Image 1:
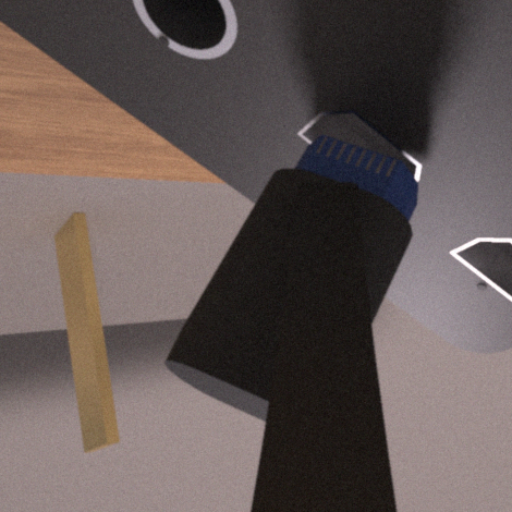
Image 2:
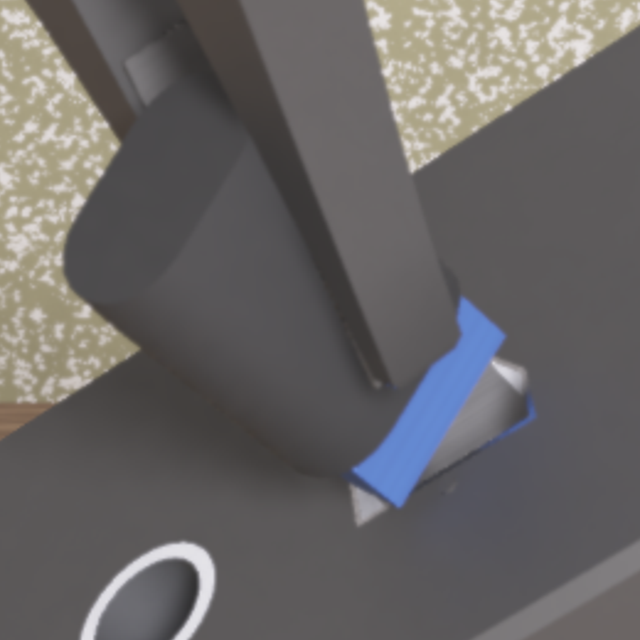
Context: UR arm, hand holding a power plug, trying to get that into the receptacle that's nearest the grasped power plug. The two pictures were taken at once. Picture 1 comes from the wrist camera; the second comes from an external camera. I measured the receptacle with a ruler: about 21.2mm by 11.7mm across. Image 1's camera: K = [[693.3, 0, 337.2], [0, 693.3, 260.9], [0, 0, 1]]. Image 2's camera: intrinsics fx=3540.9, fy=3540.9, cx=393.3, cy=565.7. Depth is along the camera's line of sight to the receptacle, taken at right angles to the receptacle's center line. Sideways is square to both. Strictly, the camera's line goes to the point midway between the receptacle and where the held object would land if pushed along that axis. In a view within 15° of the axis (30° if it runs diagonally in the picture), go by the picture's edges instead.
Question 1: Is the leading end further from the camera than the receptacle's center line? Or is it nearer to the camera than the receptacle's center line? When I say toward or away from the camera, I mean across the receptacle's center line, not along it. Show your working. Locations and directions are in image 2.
Image 2: leading end at (417, 406), receptacle at (438, 432)
Image 1: leading end at (362, 166), receptacle at (365, 155)
Let g be the gap along the axis, d the offset away from image 2's camera, and s the offset to the right in image 2
s ≈ 0.3 mm
In image 2 it looks 3.5 mm out along the axis: 0.82 g + 0.57 d = 3.5
In image 1 it looks 2.0 mm out along the axis: 0.73 g - 0.68 d + 0.01 s = 2.0
Solving: g = 3.6 mm, d = 0.9 mm
=> further
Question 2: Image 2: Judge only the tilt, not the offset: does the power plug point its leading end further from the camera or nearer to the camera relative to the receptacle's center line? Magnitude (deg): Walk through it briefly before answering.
If it were straight, the power plug would be seen about 56° from end-on
It's seen about 45° from end-on
Its tail end leans 56 - 45 = 11° nearer to the camera, so its leading end points further from the camera
=> further, 11°
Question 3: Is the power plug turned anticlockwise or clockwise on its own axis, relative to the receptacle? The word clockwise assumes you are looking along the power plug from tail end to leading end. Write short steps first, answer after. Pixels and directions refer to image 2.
Across its leading end, its midline runs from (364, 492) to (469, 321)
Matched to the receptacle, that would run from (335, 457) to (499, 355)
So it's rolled about 37° anticlockwise
=> anticlockwise
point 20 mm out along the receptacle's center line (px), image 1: (330, 239)
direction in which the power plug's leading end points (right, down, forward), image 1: [0.42, -0.82, 0.40]
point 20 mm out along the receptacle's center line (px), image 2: (324, 315)
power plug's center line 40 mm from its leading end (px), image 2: (189, 214)
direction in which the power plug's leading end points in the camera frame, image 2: [0.54, 0.42, 0.72]
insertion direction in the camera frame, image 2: [0.58, 0.57, 0.59]
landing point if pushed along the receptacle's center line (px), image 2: (436, 427)
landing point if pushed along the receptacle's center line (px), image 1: (368, 152)
